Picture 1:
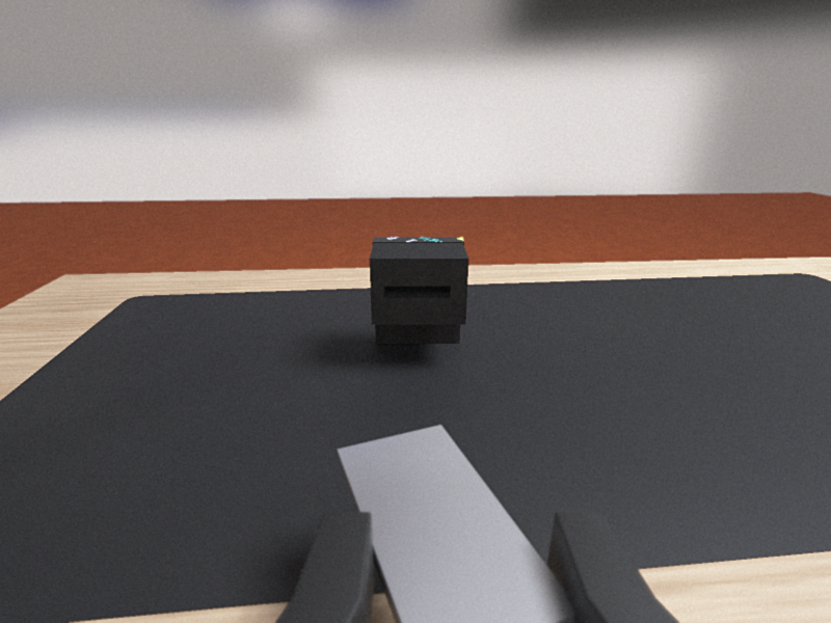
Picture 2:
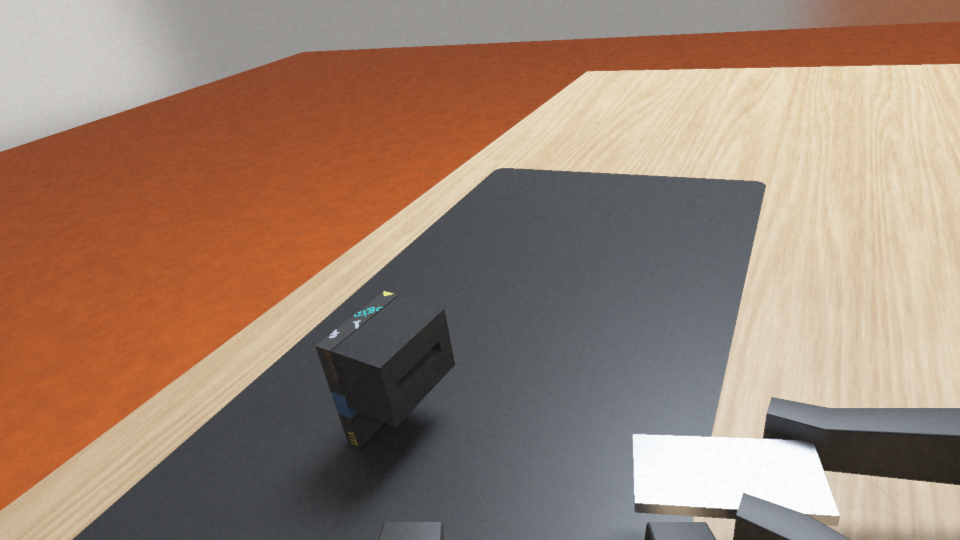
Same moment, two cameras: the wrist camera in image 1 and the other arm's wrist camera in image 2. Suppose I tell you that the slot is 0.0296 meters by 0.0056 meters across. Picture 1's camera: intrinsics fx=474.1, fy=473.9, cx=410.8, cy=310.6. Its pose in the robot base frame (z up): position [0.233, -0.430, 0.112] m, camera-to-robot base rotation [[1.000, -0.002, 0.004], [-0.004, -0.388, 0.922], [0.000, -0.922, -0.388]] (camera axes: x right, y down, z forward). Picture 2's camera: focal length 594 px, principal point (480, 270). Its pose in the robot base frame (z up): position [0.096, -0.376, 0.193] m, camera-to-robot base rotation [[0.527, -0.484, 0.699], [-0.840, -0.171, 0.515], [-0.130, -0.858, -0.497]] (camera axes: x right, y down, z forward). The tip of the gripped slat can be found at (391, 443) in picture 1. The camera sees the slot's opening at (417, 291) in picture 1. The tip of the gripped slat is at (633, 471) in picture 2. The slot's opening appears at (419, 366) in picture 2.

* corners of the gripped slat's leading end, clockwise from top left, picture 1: (337, 448), (440, 424), (440, 438), (338, 463)
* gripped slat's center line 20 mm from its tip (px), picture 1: (419, 495)
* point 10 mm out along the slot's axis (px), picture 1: (417, 300)
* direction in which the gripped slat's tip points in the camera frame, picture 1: [-0.36, -0.34, 0.87]
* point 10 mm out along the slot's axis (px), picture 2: (438, 373)
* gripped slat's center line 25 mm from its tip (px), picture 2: (713, 475)
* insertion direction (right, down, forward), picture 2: [-0.84, -0.17, 0.52]
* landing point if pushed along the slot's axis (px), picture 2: (411, 391)
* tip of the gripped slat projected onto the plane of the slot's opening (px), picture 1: (399, 306)
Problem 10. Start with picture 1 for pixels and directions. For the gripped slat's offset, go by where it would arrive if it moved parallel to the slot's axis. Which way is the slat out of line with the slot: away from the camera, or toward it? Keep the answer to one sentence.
It is out of line away from the camera.
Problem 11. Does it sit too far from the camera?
Yes.
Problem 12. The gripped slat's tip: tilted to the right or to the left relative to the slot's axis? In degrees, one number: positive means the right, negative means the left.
-21
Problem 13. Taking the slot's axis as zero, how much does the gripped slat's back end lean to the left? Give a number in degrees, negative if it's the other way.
-21
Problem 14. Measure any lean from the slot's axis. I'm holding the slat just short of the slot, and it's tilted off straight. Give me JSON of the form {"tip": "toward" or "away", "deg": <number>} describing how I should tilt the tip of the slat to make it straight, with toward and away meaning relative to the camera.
{"tip": "toward", "deg": 2}
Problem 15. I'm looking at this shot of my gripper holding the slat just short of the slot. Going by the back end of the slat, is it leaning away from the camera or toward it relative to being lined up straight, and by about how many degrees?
Toward the camera, 2°
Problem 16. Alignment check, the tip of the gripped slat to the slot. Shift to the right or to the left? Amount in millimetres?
8 mm right
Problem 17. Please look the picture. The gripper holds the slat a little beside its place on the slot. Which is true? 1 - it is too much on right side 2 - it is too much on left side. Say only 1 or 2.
2
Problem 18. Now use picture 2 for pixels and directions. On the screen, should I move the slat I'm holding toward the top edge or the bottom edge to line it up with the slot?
top
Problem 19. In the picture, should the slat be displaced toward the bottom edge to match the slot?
No
